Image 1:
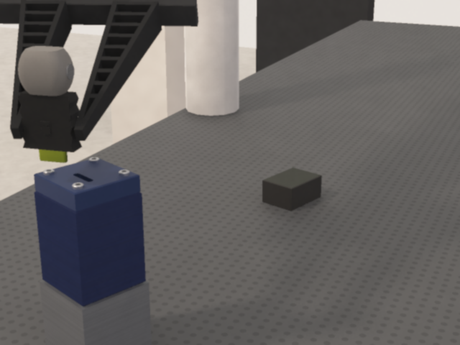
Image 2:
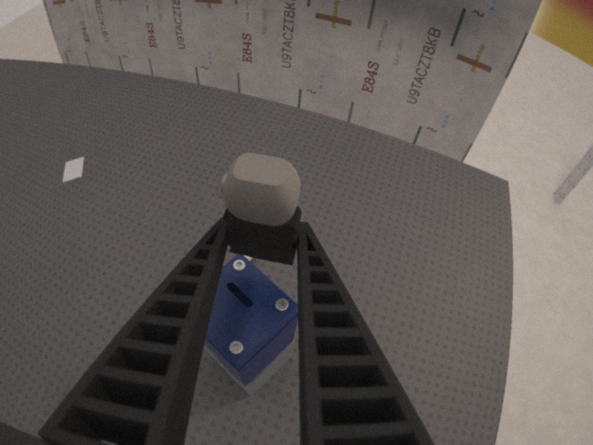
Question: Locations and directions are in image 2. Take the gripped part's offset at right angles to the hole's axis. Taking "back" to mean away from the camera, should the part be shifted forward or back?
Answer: forward
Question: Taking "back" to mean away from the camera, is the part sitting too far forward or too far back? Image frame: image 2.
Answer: too far back
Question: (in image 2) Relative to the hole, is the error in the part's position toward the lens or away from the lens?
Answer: Away from the lens
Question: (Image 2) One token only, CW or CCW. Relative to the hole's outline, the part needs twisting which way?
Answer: CW
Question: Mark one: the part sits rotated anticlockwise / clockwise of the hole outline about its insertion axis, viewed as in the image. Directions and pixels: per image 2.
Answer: anticlockwise
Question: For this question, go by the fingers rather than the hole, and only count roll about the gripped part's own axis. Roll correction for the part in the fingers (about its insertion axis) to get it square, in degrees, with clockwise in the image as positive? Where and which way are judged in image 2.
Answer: -10°
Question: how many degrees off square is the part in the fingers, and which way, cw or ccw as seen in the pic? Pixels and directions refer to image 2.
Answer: 10° cw
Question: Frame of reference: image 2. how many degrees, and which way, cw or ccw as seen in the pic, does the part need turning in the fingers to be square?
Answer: 10° ccw
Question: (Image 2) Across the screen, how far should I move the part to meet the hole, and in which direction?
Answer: 12.1 mm to the left
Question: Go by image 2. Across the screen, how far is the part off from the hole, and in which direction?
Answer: 12.1 mm to the right
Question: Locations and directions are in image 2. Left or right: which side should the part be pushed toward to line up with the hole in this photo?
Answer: left
